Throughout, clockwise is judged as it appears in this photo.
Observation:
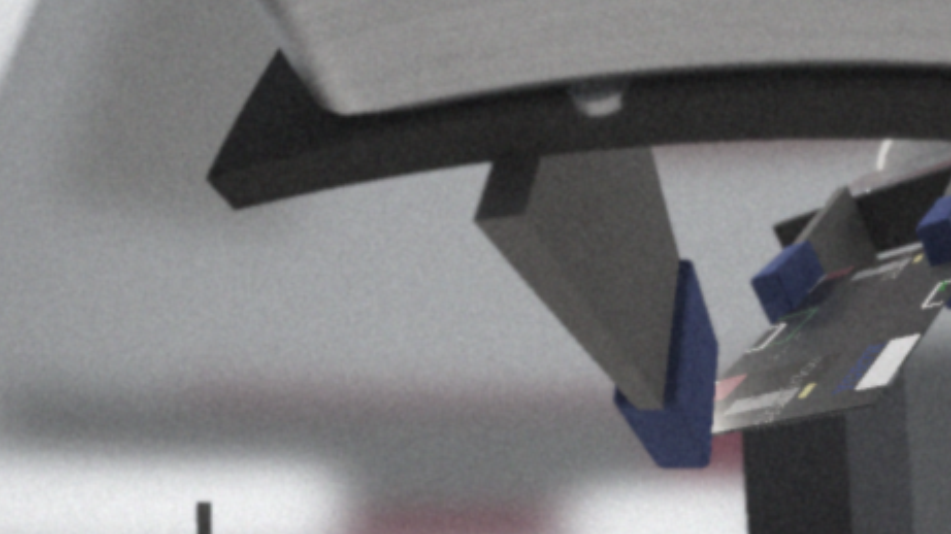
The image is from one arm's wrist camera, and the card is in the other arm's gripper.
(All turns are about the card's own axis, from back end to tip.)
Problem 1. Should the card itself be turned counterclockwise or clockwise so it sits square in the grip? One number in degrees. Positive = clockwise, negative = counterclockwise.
1
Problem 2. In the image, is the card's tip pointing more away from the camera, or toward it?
toward
